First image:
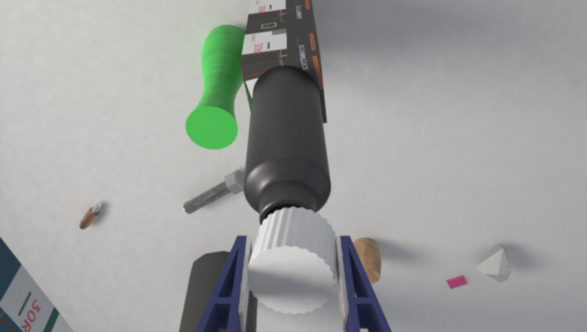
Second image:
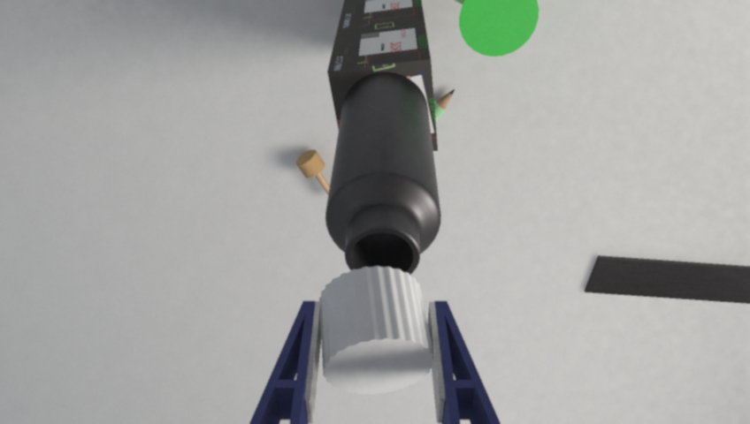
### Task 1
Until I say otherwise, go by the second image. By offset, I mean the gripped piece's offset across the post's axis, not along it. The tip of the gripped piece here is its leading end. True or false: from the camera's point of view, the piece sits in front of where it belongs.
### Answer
False
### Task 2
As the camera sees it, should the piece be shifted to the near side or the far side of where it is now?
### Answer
the near side
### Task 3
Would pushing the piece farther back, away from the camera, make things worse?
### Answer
Yes
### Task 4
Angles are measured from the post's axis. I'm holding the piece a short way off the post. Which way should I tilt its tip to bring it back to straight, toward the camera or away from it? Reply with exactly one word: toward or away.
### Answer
away
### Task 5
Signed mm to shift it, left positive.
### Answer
-2.6 mm
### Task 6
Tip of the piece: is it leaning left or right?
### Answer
Left.
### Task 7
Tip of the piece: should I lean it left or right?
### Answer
Right.
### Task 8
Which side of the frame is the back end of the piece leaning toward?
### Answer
Right
